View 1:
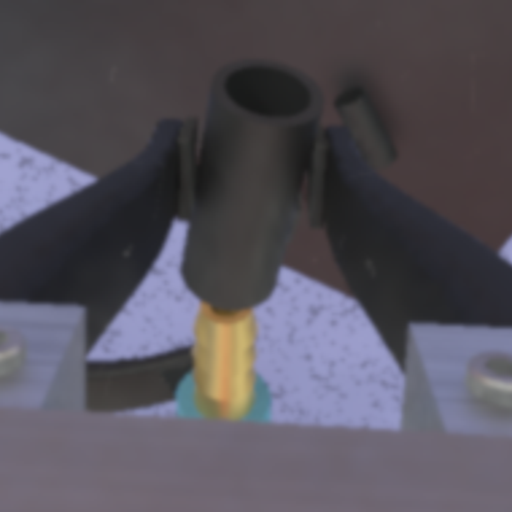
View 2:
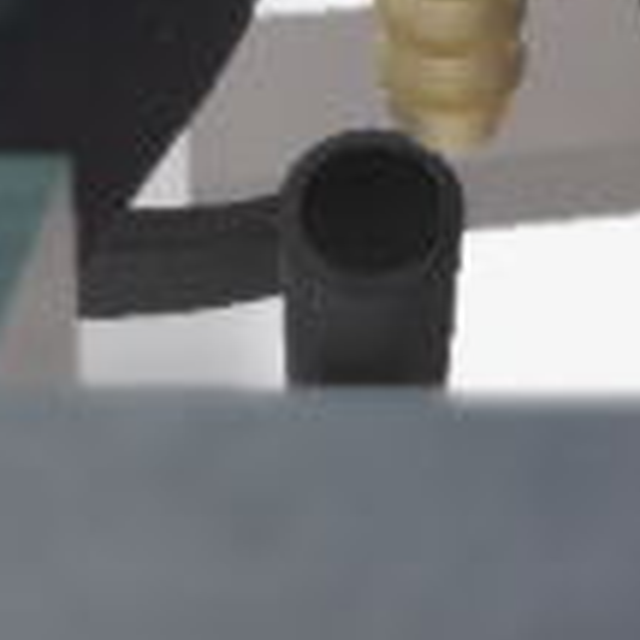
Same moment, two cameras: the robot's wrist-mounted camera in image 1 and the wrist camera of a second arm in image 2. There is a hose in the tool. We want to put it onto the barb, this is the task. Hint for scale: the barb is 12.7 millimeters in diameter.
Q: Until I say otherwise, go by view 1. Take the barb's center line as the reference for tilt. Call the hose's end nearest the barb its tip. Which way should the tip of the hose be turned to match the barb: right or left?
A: Right

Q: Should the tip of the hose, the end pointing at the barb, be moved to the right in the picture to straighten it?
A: Yes

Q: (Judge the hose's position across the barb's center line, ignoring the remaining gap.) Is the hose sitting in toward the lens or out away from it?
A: in

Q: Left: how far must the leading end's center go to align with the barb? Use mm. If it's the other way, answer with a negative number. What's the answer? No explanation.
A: 0

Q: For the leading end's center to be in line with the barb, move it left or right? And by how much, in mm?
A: 0 mm

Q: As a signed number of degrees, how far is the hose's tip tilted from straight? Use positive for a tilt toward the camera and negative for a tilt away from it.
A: -2°

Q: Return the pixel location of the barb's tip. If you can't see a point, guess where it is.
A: (226, 304)

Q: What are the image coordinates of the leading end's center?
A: (228, 274)

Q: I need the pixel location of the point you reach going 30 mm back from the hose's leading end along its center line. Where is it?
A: (257, 139)

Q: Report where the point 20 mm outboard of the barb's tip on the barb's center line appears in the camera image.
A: (228, 224)

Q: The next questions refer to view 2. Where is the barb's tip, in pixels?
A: (449, 106)

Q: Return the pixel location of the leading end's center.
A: (371, 208)

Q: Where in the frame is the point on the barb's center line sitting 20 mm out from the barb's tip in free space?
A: (449, 250)

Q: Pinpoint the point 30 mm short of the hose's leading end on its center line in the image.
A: (368, 359)

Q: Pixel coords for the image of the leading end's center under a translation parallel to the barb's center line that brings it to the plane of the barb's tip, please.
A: (367, 101)

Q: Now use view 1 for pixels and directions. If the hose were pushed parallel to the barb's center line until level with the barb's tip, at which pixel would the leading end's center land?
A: (227, 332)
